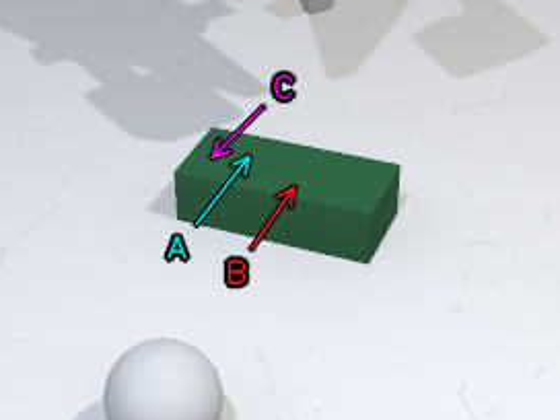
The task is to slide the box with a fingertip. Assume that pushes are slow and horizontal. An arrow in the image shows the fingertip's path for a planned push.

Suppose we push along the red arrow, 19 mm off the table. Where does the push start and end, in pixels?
From [251, 248] to [293, 187]

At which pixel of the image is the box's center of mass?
[286, 192]

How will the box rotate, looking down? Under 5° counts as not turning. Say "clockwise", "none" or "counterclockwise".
counterclockwise
